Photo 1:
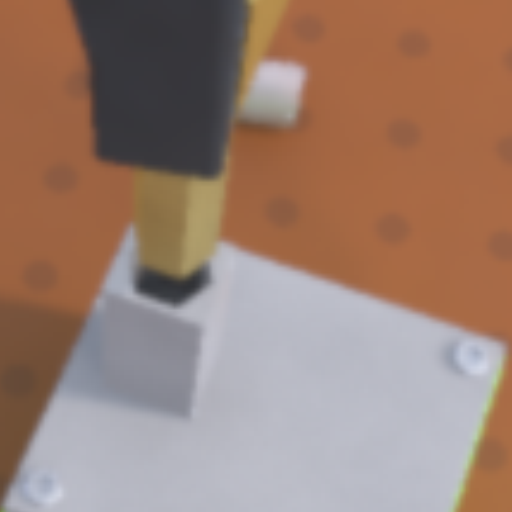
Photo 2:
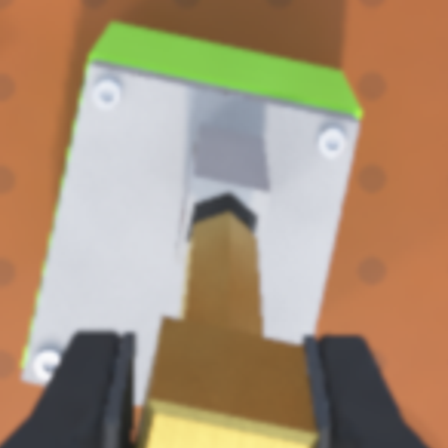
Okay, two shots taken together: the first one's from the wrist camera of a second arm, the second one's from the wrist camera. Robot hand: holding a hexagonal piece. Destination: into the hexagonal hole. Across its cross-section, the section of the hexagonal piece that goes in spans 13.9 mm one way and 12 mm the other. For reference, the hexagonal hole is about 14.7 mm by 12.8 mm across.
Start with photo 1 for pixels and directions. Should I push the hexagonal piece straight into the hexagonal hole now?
Yes. It's lined up and straight, so slide it straight in.
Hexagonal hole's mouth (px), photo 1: (170, 268)
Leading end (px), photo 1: (174, 239)
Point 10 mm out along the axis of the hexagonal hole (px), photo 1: (172, 240)
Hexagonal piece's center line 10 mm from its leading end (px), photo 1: (176, 208)
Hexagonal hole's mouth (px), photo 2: (222, 228)
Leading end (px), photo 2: (221, 249)
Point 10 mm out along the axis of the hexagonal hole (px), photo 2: (221, 246)
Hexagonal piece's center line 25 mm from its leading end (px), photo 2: (220, 303)
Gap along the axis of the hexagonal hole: 10.6 mm
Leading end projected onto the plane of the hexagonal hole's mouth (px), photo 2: (222, 229)
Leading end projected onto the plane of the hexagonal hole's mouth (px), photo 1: (171, 268)
